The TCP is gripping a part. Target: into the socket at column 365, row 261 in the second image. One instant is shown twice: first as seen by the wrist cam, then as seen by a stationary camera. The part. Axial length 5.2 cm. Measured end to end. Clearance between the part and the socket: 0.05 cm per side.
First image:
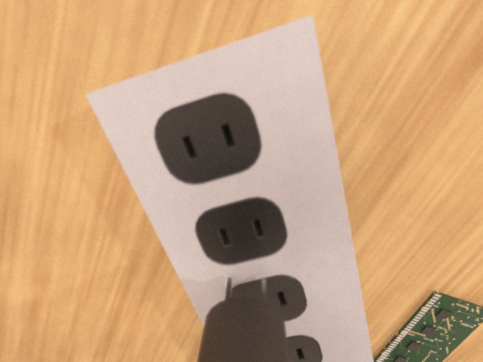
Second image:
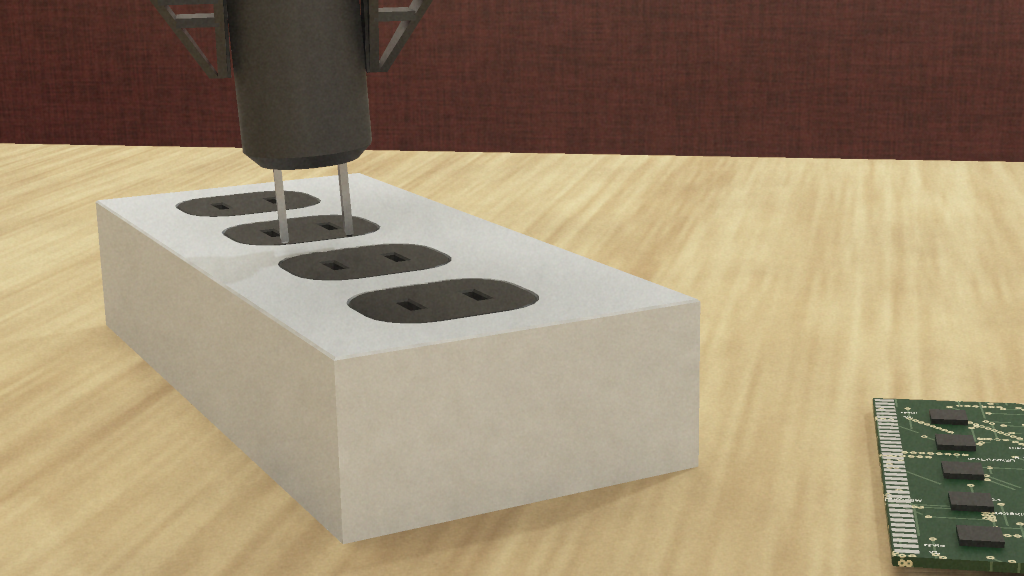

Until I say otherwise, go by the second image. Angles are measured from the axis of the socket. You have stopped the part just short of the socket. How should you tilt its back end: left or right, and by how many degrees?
Right, 3°
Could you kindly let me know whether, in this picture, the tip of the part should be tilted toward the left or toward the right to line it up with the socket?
The tip should be tilted toward the left.
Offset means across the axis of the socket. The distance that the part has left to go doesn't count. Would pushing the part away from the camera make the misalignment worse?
Yes
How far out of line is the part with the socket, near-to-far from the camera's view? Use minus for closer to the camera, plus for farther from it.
+11.9 mm
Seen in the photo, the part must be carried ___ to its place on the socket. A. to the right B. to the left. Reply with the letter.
A
